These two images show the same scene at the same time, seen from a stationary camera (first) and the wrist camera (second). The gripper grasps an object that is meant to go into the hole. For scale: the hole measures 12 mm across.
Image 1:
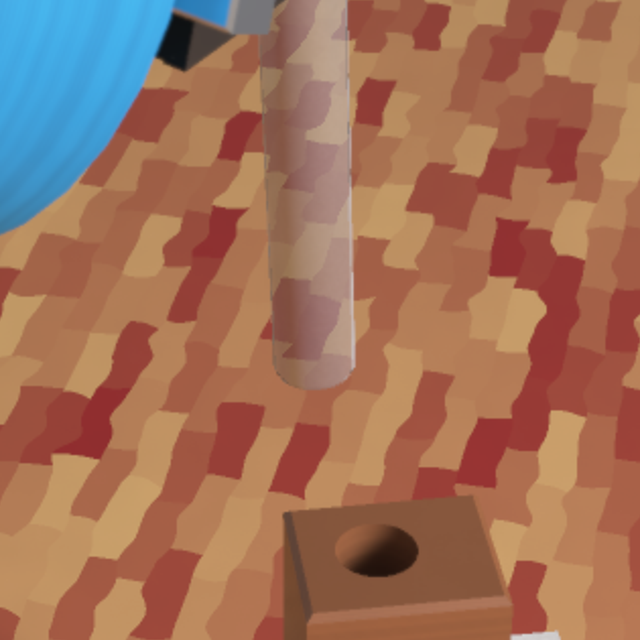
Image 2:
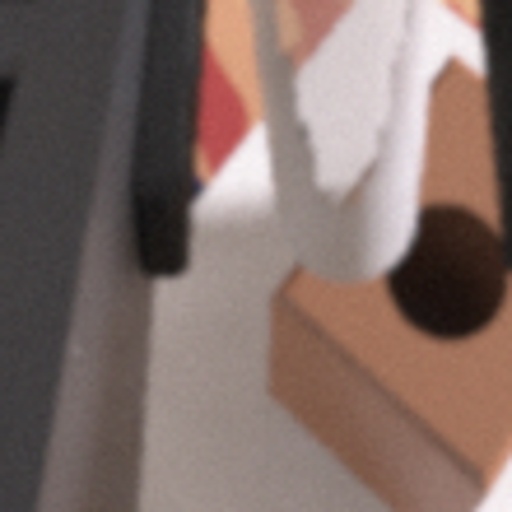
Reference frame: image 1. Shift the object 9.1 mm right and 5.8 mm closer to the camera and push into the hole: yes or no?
Yes. It's already straight, so go ahead.
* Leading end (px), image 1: [314, 369]
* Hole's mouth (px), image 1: [376, 550]
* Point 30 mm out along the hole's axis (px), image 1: [380, 381]
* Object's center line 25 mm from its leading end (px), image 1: [309, 212]
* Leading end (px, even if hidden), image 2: [345, 208]
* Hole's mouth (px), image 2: [446, 270]
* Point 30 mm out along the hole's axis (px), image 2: [479, 177]
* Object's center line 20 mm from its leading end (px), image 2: [344, 130]
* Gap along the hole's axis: 27.6 mm
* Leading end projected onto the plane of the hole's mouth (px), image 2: [333, 290]
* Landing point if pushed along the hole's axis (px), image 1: [314, 523]
